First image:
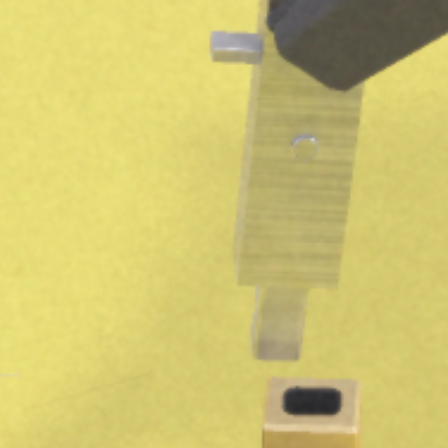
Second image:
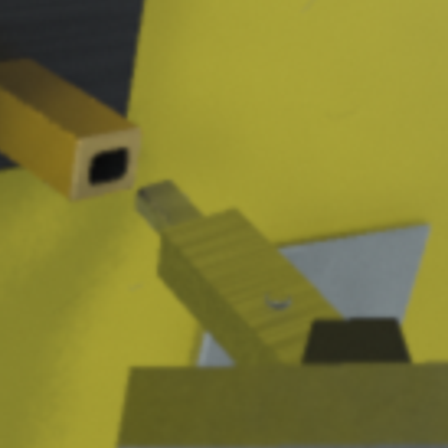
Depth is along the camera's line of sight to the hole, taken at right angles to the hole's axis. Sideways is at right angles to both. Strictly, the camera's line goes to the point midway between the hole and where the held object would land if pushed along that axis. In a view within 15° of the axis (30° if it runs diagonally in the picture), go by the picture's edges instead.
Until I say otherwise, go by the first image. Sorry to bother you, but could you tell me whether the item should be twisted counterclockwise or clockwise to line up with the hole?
Clockwise

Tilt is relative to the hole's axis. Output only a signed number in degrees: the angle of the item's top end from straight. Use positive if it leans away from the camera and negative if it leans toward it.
8

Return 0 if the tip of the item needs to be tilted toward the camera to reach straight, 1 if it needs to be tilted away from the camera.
1

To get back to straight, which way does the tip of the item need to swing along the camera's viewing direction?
Away from the camera

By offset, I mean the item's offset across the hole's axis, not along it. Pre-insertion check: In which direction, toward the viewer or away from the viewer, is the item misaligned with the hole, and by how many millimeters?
Away from the viewer, 2.3 mm

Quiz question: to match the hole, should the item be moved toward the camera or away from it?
Toward it

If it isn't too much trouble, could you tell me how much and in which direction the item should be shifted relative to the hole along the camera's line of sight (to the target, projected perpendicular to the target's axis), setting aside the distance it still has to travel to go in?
2.3 mm toward the camera

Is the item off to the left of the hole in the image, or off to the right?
It's off to the left.

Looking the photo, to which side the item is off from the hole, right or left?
Left

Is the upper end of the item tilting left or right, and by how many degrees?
Right, 7 degrees
